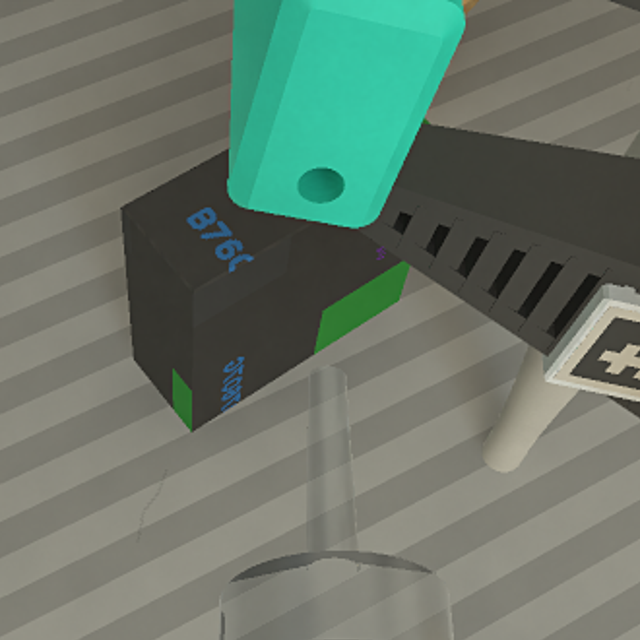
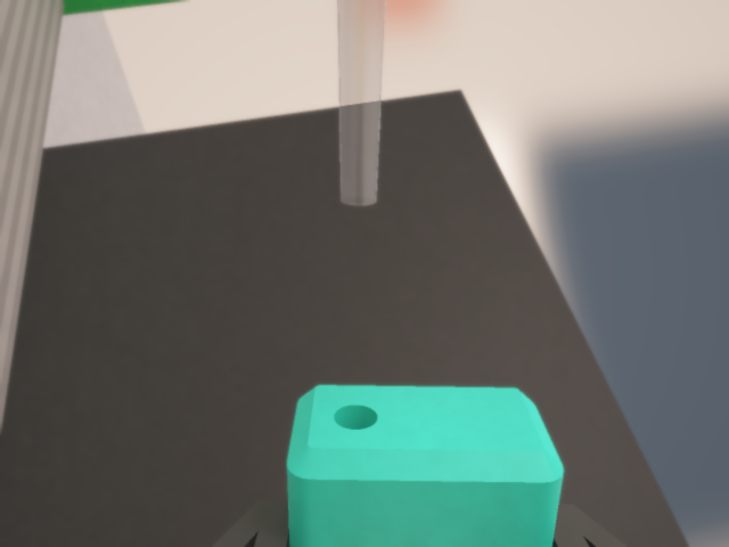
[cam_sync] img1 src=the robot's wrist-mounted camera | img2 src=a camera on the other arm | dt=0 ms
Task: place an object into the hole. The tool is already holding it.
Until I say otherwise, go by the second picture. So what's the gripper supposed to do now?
It's lined up and straight, so push it straight in.
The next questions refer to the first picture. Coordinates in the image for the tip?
(327, 377)
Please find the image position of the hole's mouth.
(321, 185)
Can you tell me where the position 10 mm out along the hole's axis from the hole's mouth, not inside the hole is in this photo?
(323, 258)
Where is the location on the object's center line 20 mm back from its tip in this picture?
(333, 575)
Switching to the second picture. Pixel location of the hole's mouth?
(355, 416)
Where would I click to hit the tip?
(358, 201)
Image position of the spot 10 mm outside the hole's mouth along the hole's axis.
(356, 335)
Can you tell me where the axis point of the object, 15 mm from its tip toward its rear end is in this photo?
(360, 36)
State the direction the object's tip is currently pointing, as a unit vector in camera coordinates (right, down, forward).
[-0.02, 0.94, 0.35]
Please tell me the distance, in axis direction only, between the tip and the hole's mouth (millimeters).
24.5 mm
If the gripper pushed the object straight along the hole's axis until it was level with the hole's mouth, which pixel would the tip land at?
(355, 416)
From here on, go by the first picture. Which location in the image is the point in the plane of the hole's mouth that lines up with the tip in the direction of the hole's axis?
(321, 185)
